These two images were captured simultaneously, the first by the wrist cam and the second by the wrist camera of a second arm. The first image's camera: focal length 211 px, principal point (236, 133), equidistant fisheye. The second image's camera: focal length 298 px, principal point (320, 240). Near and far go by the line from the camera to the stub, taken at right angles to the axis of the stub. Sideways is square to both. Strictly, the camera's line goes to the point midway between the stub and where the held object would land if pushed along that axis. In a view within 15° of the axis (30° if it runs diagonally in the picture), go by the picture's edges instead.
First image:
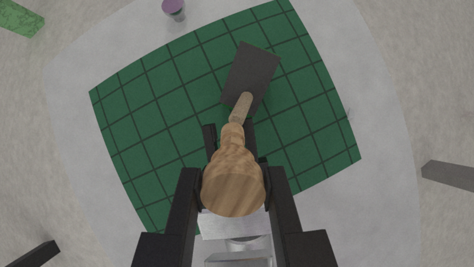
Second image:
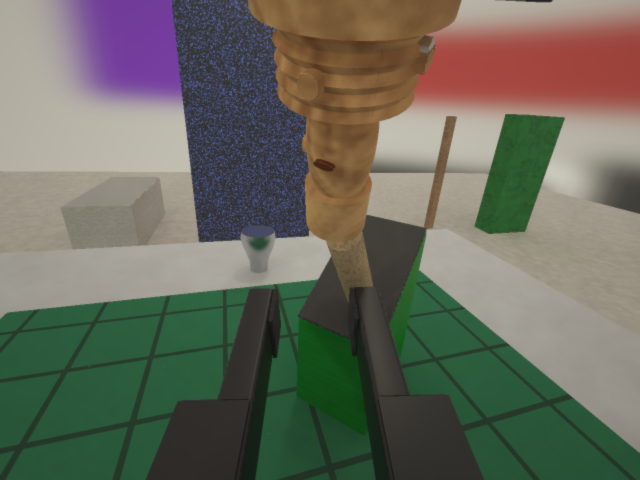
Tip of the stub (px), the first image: (235, 121)
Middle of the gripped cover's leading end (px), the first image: (232, 132)
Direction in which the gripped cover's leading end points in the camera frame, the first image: [-0.02, -0.50, 0.87]
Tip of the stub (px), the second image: (342, 232)
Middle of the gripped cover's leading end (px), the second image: (335, 220)
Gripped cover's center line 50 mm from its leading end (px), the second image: (345, 89)
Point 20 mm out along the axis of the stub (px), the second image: (333, 200)
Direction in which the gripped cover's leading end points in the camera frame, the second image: [-0.01, 0.63, 0.78]
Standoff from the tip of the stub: 14 mm
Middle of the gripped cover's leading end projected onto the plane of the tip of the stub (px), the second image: (341, 241)
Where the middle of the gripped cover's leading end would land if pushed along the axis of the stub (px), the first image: (235, 125)
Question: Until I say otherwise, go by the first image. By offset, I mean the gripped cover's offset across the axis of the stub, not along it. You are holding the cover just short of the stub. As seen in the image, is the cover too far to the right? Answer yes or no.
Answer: Yes
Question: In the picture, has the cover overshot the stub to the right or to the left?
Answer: It has overshot to the right.
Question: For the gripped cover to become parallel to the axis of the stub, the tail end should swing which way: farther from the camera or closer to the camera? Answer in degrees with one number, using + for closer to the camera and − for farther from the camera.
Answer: -8
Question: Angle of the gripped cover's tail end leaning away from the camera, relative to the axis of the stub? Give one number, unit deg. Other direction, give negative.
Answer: -8
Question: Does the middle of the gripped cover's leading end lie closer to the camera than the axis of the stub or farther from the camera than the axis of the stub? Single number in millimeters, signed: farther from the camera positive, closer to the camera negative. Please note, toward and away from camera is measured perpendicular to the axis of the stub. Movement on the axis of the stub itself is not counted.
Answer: 4
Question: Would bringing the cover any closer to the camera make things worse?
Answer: No
